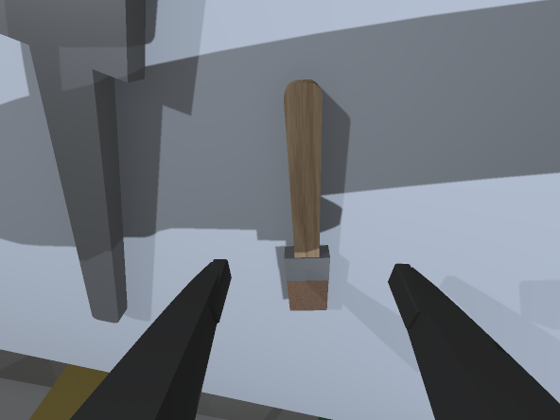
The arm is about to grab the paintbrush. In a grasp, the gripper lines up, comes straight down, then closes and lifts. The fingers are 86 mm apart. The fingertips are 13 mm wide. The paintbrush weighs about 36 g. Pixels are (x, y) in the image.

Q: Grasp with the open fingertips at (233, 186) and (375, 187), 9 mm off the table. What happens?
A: It's held firmly, and lifts cleanly.
